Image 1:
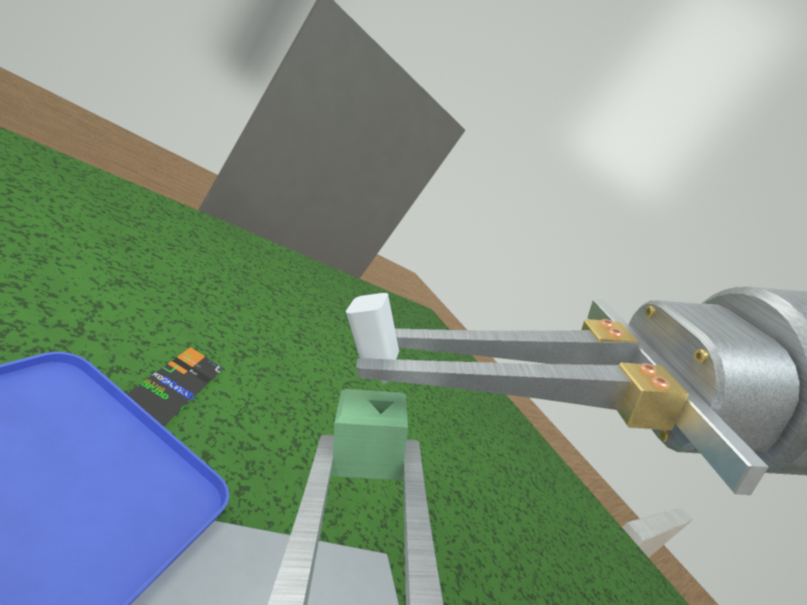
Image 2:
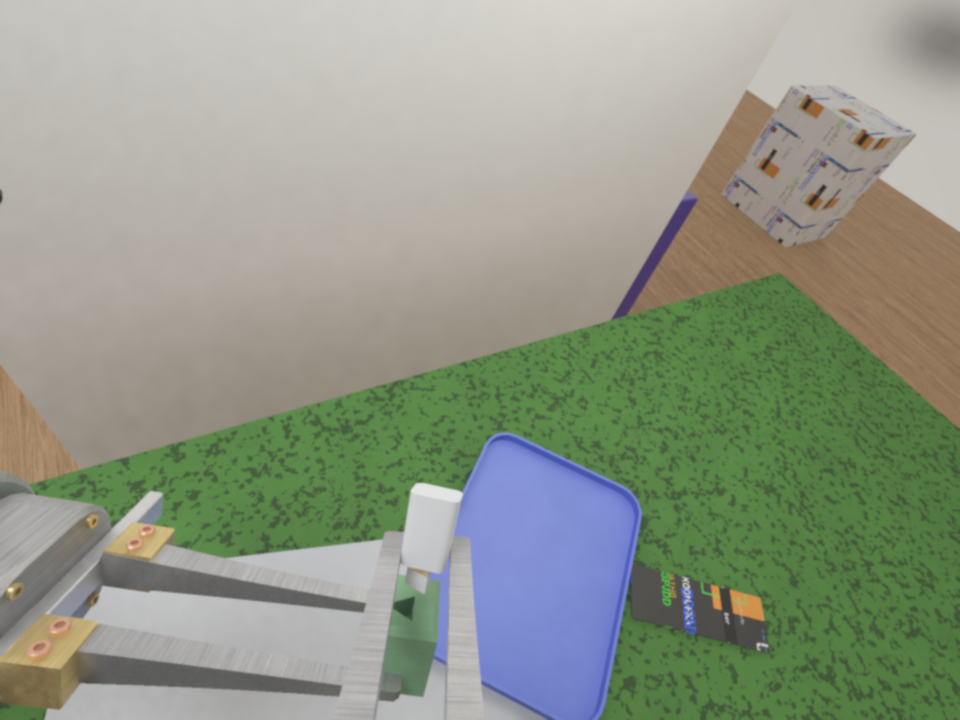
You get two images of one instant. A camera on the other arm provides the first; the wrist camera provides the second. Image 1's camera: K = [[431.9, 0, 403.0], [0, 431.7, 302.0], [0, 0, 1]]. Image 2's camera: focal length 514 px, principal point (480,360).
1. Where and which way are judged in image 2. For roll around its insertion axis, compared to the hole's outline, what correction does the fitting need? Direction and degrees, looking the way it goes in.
Counterclockwise 10°
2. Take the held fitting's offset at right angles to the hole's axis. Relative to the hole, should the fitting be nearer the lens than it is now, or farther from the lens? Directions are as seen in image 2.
Farther
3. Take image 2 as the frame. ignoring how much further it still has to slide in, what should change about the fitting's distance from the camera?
make it farther
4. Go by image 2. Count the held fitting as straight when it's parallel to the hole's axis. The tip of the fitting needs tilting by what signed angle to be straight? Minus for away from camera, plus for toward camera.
-17°
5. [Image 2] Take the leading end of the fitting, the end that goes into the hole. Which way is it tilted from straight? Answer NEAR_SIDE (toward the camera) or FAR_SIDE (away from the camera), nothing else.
NEAR_SIDE
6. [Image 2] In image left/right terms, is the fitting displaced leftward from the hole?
No
